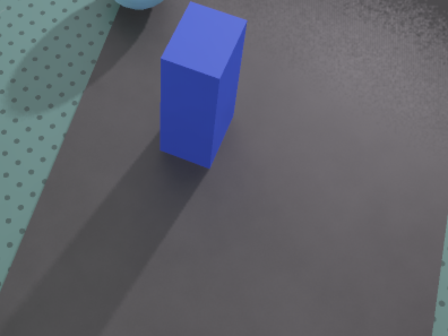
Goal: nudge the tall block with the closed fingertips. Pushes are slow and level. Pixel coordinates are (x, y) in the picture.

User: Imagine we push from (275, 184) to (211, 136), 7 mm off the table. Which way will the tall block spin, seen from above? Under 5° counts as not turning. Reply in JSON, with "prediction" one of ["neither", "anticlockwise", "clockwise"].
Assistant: {"prediction": "neither"}
